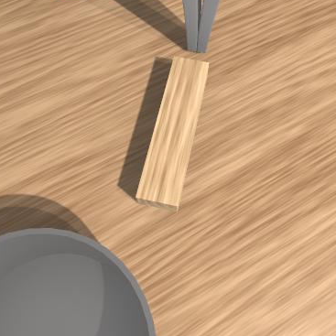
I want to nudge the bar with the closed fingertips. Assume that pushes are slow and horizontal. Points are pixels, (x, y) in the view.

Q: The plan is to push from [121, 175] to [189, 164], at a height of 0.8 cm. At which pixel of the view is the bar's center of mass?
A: [175, 130]

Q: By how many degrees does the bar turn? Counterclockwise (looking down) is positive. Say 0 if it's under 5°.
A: 34
